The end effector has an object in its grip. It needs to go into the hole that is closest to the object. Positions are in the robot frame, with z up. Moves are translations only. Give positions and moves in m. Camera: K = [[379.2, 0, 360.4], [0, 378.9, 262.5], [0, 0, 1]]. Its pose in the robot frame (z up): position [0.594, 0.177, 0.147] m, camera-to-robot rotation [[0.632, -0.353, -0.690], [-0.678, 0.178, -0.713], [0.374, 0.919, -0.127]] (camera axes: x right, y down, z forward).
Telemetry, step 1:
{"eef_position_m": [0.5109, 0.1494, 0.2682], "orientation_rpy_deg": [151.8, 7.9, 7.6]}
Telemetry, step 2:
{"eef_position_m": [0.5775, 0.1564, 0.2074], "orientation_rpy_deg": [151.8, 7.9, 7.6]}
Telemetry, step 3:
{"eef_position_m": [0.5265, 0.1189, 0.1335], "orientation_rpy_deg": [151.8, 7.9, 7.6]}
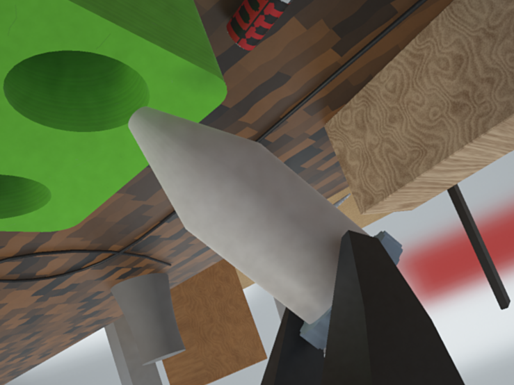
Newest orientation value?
[151.8, 7.9, 7.6]
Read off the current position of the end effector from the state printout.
[0.5265, 0.1189, 0.1335]
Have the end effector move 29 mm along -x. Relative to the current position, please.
[-0.0290, 0.0000, 0.0000]
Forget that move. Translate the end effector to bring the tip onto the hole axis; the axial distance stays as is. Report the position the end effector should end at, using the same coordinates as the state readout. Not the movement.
[0.5204, 0.1262, 0.1335]
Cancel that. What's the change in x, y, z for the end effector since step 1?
[0.0156, -0.0305, -0.1347]
